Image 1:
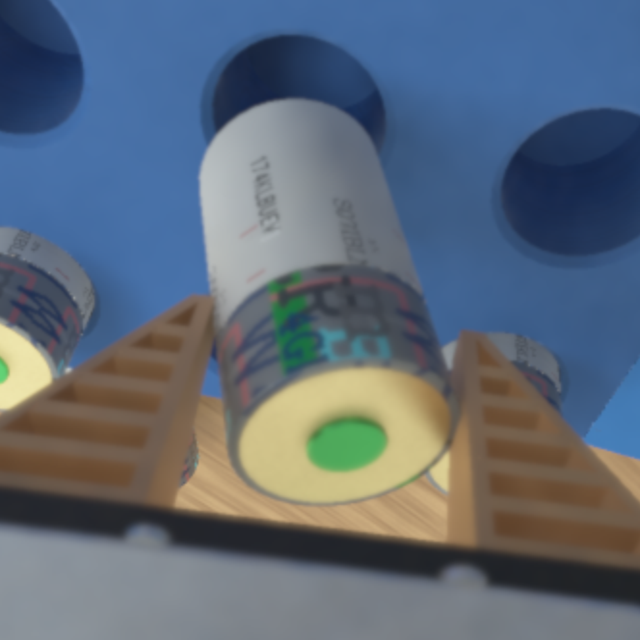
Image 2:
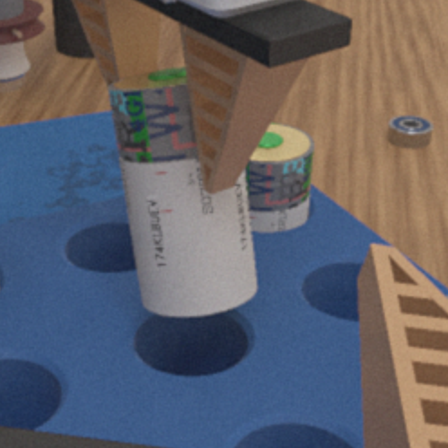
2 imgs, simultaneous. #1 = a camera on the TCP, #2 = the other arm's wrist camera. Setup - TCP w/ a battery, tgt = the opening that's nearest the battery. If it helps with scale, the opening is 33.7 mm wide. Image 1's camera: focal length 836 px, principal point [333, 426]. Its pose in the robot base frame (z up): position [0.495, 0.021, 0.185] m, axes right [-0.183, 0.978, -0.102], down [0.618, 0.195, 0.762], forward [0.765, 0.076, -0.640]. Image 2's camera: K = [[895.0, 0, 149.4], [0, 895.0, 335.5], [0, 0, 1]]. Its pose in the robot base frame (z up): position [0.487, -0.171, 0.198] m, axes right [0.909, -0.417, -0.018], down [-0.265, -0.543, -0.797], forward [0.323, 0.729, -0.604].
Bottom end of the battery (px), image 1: [290, 181]
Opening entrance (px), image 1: [297, 127]
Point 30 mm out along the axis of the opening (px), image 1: [274, 222]
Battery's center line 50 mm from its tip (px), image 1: [333, 383]
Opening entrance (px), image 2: [190, 335]
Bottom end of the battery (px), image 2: [199, 294]
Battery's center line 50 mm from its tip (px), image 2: [176, 119]
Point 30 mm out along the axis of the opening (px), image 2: [191, 247]
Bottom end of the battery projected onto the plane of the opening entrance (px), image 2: [198, 331]
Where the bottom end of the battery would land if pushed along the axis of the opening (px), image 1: [299, 142]
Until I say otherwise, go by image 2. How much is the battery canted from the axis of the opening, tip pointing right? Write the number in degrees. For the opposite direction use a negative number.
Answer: 8.0
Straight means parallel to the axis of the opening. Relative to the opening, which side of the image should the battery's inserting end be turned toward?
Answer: Left
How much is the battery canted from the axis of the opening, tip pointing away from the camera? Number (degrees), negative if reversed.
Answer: -12.9
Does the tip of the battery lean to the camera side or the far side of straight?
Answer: It leans to the camera side, by 12.9°.
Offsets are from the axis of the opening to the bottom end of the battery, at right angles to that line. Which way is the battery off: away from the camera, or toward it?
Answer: away
